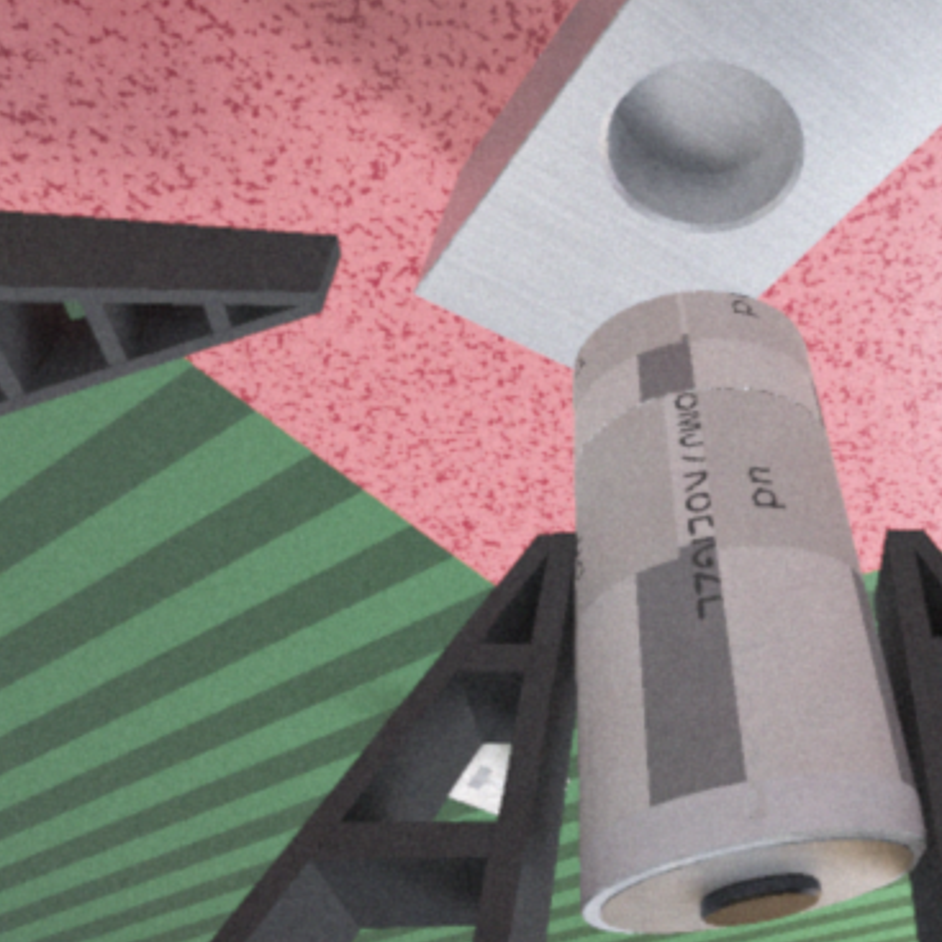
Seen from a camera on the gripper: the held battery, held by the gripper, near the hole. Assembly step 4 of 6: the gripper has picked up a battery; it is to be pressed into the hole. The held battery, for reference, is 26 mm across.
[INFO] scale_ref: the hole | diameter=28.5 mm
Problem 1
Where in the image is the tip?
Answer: (691, 369)

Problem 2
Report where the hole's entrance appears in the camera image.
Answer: (702, 153)

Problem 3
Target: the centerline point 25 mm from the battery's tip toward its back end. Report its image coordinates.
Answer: (718, 577)

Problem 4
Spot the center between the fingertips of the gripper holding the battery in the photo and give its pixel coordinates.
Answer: (732, 567)

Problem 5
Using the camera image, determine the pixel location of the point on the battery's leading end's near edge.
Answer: (696, 287)

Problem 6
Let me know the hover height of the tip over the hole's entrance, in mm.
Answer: 45

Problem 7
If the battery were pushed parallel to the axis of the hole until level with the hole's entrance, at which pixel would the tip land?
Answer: (702, 147)

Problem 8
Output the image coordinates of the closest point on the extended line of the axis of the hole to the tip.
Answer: (692, 376)

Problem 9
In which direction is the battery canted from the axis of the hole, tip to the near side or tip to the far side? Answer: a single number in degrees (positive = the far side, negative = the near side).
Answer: -3

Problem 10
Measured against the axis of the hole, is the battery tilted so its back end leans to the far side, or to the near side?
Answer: far side

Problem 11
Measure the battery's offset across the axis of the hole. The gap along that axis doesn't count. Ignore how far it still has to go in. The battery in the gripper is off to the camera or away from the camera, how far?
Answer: To the camera, 1 mm.

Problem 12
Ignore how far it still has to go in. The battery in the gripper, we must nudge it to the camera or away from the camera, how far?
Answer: Away from the camera, 1 mm.
